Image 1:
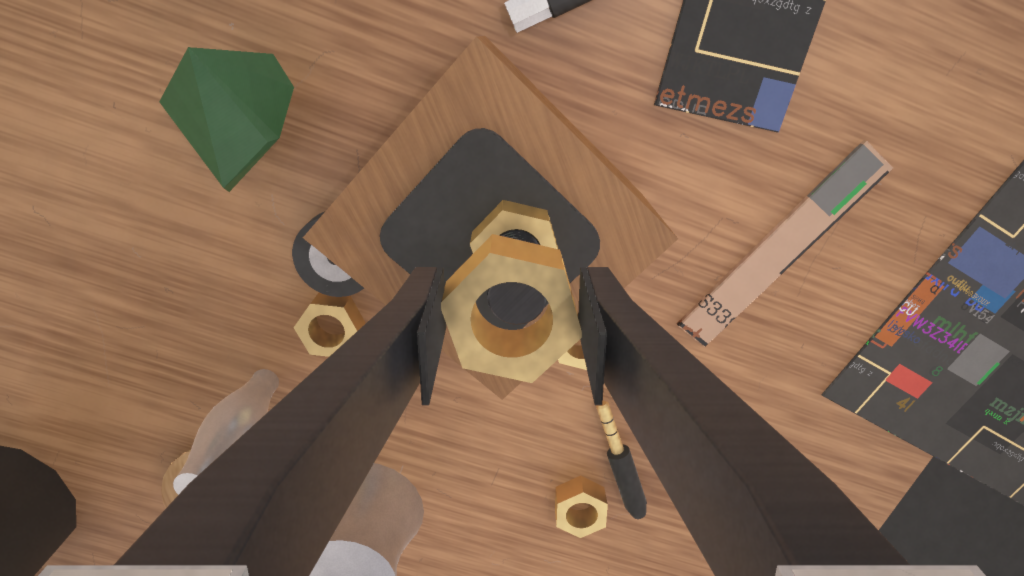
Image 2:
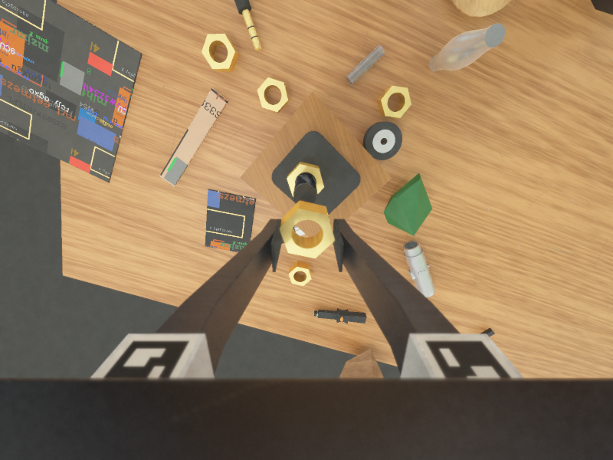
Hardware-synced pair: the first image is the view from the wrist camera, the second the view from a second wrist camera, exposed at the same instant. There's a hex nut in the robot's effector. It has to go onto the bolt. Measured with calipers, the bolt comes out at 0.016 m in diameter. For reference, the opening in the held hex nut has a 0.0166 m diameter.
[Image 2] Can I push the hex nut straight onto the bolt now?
No. Move the hex nut 1.4 mm to the left and 10.5 mm nearer to the camera. Then slide it straight on.
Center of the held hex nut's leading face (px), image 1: [512, 295]
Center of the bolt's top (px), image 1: [516, 298]
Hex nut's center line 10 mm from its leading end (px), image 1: [512, 313]
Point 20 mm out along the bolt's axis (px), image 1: [517, 332]
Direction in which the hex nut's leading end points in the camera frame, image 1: [0.01, -0.35, 0.94]
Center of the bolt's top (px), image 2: [305, 195]
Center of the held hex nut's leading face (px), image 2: [307, 224]
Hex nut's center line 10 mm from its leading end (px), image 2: [307, 231]
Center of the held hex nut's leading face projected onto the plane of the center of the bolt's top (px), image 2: [307, 210]
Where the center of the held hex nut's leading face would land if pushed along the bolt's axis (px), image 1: [512, 260]
